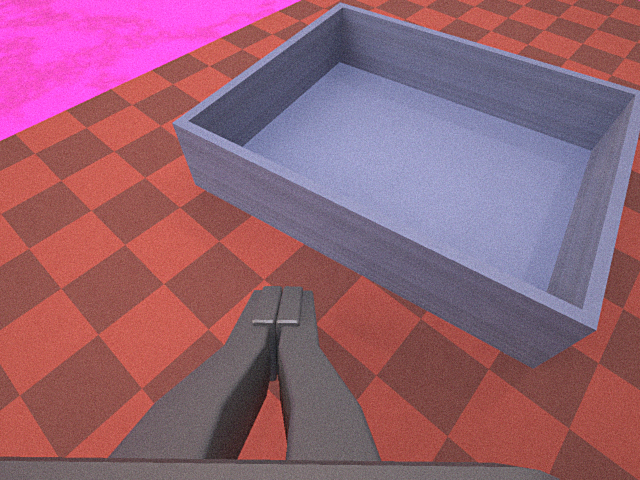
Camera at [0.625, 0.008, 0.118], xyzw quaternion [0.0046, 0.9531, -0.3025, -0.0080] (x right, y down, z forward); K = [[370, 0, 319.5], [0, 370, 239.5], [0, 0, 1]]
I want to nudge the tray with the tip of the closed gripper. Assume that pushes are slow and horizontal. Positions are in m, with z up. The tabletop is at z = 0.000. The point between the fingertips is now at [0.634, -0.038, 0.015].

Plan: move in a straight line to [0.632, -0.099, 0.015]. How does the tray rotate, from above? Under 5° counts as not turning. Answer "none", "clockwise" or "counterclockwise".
clockwise

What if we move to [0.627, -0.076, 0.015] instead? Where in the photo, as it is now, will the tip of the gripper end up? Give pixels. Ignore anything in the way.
[308, 214]

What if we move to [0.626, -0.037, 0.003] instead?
[310, 330]

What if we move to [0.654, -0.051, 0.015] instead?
[221, 274]

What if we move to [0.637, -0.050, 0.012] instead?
[276, 282]
